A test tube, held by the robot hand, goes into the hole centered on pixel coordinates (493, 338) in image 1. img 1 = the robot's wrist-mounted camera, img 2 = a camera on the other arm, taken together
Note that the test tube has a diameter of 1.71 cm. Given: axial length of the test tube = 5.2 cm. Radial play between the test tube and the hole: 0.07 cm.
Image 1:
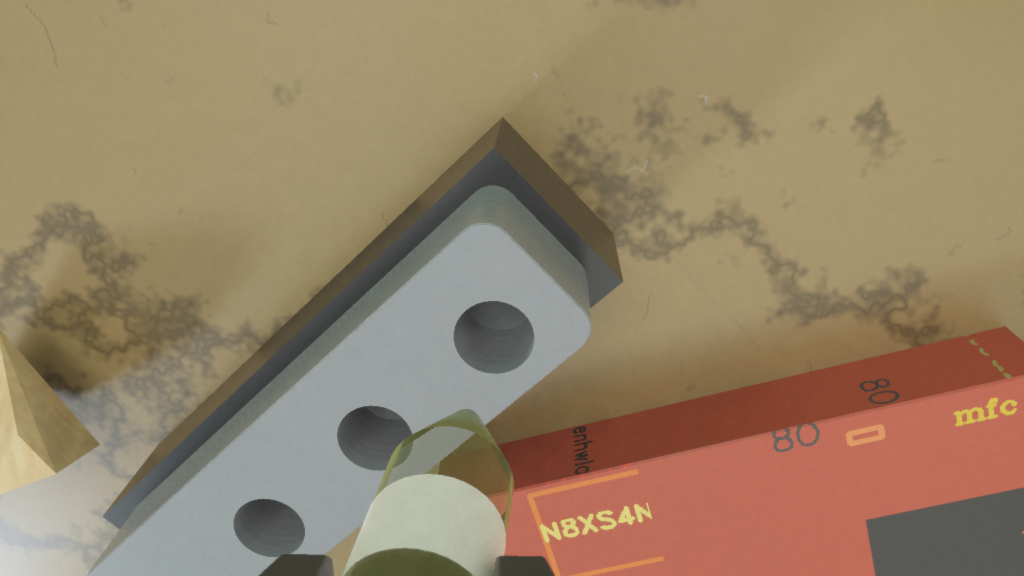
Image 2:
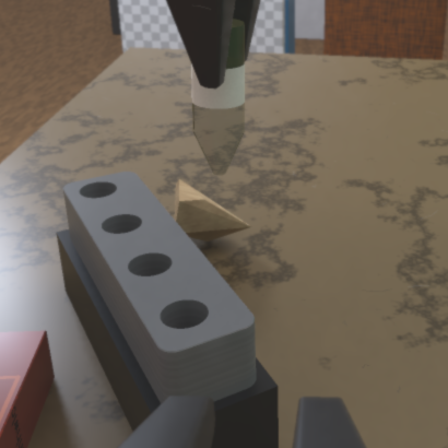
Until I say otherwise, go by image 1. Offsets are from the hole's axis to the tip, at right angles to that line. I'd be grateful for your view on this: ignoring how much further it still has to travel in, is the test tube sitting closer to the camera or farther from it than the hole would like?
closer
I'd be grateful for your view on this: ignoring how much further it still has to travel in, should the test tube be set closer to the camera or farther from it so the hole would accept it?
farther
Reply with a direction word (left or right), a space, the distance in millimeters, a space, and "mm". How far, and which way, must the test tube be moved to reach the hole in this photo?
right 2.5 mm
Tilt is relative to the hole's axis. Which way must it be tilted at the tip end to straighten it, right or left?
left
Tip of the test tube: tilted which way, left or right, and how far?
3.0° to the right
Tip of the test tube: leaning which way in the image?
Right
